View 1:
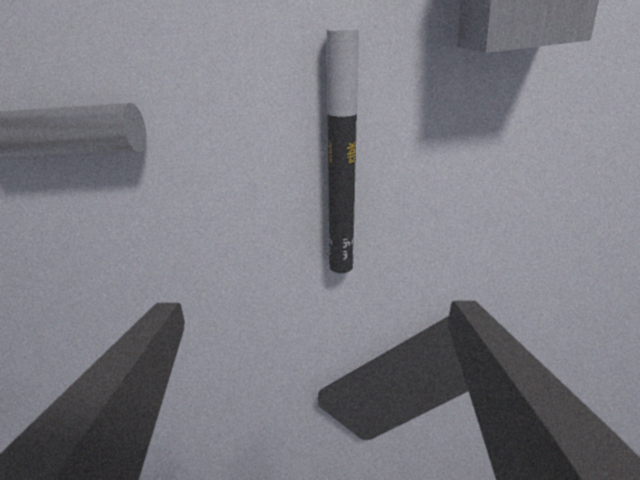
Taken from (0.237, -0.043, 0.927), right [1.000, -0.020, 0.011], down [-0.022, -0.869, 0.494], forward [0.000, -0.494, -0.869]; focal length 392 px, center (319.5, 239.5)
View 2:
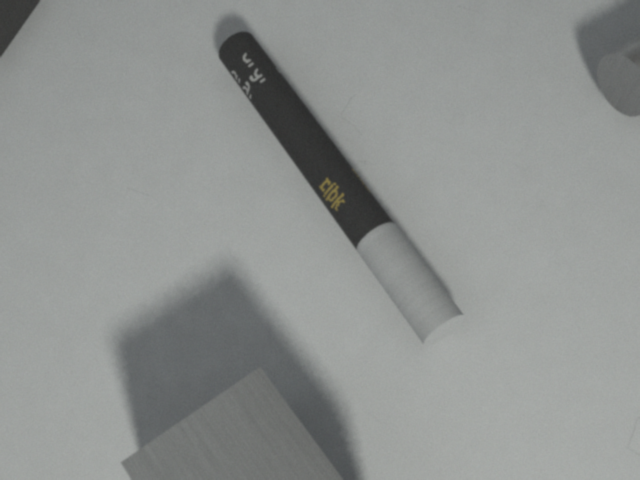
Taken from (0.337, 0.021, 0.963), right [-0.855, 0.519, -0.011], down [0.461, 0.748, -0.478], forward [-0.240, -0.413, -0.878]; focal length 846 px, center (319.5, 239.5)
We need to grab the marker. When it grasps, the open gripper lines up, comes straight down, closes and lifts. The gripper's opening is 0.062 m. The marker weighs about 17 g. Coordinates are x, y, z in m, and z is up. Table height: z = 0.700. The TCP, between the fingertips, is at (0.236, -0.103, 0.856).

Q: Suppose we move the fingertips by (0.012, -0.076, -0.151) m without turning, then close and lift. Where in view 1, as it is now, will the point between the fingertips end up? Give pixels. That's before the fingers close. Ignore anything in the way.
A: (337, 251)

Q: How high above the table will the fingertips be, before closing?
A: 0.005 m

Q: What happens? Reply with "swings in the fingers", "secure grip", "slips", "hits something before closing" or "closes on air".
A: secure grip

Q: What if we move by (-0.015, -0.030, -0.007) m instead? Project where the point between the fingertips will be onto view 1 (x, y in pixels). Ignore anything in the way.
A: (268, 380)

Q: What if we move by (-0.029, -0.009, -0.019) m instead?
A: (214, 292)
